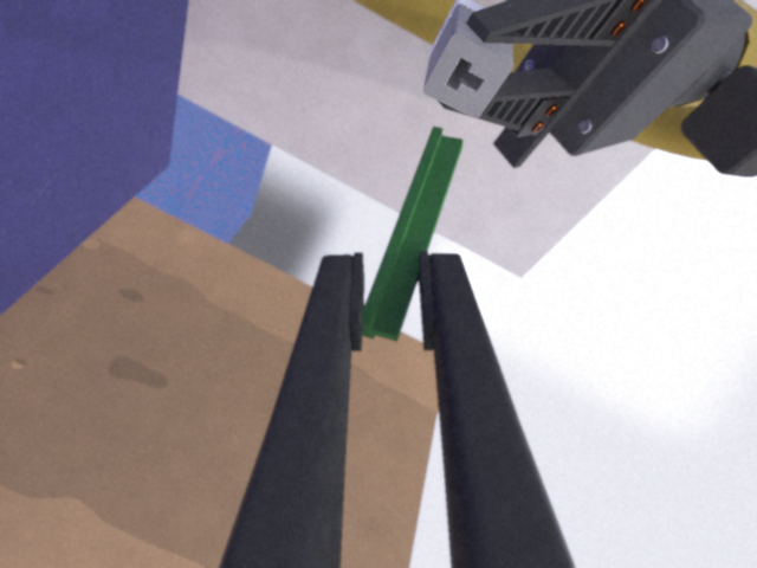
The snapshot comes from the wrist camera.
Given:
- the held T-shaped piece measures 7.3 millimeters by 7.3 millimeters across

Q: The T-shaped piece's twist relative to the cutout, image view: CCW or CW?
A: CCW
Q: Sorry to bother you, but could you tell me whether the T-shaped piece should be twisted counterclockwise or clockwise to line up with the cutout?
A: Clockwise
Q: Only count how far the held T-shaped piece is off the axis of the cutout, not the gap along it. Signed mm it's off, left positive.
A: 3 mm
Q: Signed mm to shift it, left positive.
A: -3 mm
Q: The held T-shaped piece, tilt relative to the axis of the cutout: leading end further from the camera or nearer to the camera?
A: nearer
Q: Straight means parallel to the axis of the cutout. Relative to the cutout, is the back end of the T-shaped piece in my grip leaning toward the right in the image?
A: No
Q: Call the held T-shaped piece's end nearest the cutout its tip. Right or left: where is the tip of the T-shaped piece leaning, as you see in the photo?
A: right
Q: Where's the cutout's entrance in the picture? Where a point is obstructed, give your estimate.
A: (466, 79)
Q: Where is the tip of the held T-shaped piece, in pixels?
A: (447, 140)
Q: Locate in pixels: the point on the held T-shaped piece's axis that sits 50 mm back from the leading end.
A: (380, 329)
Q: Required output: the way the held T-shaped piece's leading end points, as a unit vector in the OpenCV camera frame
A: [0.32, -0.84, 0.43]
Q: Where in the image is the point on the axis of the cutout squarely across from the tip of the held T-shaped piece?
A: (460, 138)
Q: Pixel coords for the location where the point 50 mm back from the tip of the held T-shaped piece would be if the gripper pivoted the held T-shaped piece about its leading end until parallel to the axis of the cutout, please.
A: (426, 314)
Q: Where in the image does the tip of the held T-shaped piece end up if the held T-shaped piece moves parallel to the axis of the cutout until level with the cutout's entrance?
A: (455, 81)
